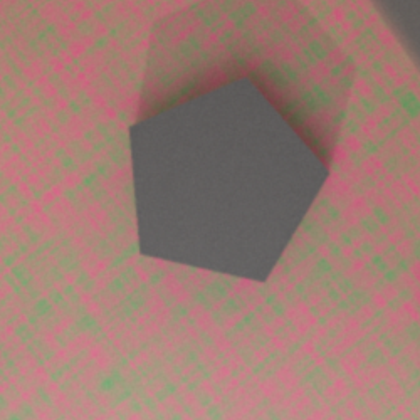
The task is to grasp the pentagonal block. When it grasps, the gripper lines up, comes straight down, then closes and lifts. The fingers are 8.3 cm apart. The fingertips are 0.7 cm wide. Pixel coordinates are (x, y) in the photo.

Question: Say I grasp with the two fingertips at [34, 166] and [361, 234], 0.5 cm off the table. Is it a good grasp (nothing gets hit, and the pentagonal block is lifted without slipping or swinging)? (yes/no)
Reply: yes
